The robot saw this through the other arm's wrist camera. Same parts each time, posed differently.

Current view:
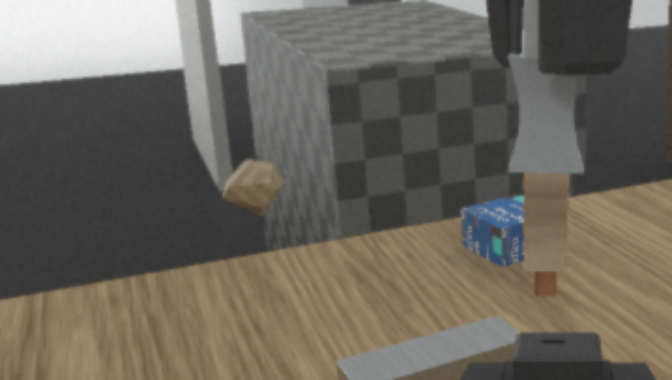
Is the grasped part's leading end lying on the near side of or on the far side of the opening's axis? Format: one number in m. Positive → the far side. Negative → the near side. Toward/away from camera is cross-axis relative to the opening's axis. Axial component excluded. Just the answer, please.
-0.0029

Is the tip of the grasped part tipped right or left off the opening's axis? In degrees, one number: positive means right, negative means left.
-0.7

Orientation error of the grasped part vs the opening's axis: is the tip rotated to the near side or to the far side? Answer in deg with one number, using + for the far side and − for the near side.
5.4
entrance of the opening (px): (553, 341)
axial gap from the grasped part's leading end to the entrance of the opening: 0.0088 m

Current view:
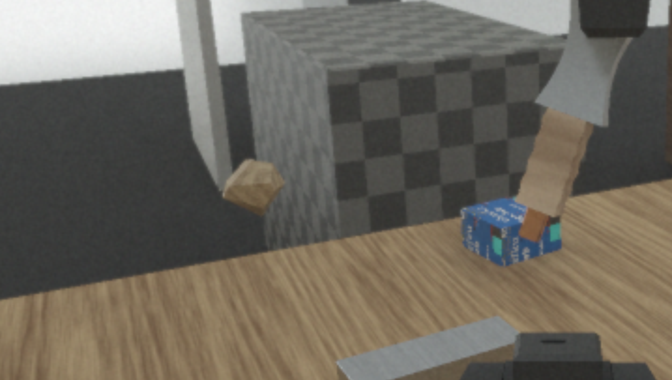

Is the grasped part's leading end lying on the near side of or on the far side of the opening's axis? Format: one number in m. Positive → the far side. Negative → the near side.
-0.0009

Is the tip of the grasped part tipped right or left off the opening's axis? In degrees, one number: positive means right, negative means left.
-18.9

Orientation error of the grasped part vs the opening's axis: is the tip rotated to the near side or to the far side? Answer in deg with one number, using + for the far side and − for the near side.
-1.7
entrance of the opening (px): (553, 341)
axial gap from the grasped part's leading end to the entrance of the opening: 0.0177 m

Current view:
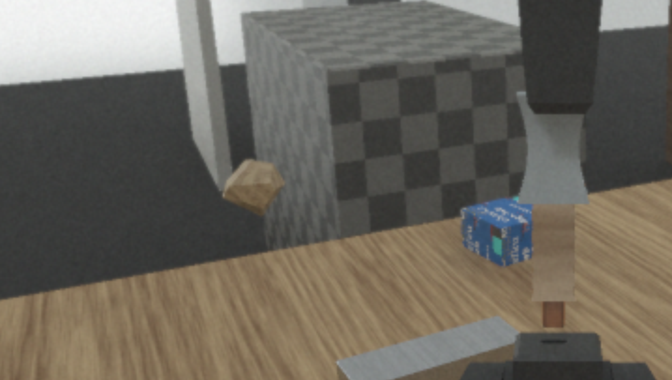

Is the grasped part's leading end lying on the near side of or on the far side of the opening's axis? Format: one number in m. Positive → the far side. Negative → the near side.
0.0000

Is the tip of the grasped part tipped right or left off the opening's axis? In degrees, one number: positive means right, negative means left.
0.0

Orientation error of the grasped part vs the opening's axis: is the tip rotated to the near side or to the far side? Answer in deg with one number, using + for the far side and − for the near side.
0.0
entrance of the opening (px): (553, 341)
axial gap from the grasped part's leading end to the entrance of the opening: 0.0025 m

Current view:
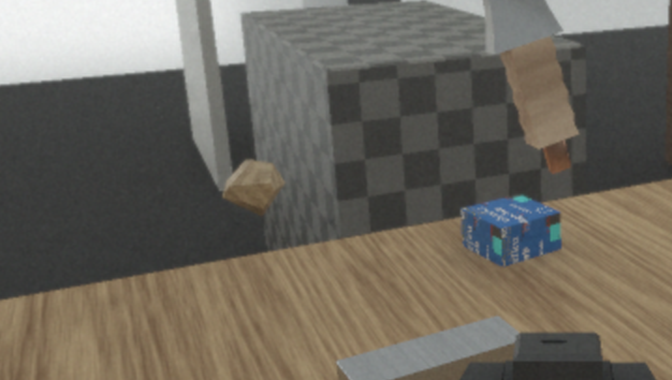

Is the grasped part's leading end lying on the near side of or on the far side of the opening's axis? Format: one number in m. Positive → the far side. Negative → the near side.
-0.0008

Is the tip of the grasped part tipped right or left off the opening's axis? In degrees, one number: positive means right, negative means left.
15.2

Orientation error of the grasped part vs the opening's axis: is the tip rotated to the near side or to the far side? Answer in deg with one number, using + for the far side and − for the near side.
7.2
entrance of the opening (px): (553, 341)
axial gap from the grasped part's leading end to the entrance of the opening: 0.0289 m

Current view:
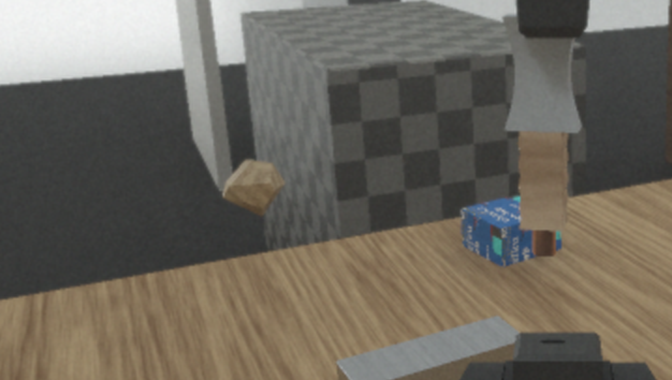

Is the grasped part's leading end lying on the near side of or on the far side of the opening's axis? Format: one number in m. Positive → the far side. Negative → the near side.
-0.0001

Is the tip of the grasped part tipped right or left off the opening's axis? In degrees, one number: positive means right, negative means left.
0.3

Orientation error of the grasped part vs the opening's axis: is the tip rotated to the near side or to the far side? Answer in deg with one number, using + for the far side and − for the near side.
5.4
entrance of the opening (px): (553, 341)
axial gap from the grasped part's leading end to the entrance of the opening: 0.0147 m

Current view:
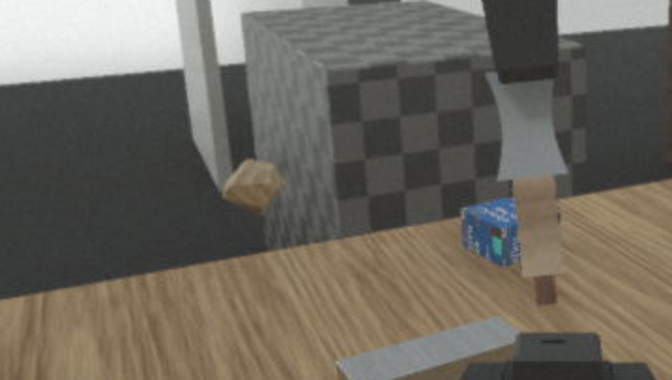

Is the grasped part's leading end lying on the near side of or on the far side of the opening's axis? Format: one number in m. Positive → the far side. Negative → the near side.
0.0001

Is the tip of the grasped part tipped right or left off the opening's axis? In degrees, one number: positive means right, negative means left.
6.3

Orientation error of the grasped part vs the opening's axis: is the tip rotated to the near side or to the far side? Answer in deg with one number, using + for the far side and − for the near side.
-6.9
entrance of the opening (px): (553, 341)
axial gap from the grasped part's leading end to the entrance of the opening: 0.0064 m

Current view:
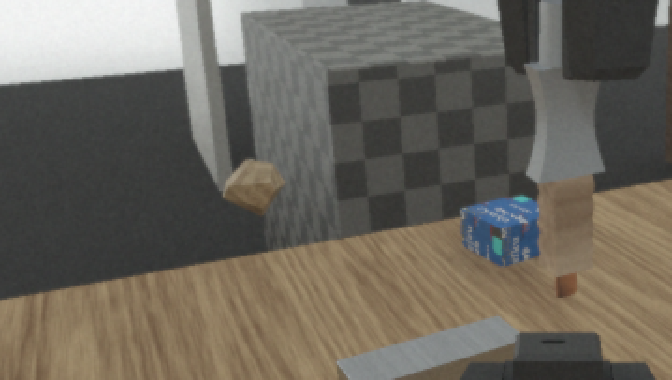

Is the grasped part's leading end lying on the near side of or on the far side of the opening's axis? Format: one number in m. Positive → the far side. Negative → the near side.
-0.0009

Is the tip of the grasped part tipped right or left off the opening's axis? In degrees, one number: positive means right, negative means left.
0.2

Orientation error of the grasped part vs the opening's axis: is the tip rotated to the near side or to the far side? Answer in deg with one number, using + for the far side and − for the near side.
9.7
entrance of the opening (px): (553, 341)
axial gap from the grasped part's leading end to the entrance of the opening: 0.0083 m

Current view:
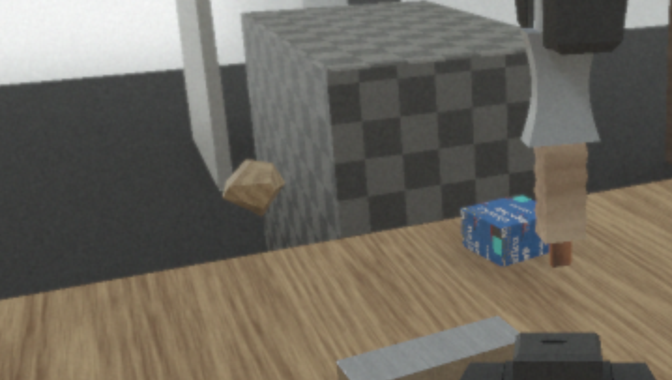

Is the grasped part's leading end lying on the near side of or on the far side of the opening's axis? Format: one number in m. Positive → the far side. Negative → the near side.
0.0002

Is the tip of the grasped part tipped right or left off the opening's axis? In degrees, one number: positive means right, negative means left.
0.2

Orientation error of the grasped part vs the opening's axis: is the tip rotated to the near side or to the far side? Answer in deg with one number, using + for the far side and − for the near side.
7.3
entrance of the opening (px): (553, 341)
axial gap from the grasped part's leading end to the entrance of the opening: 0.0130 m
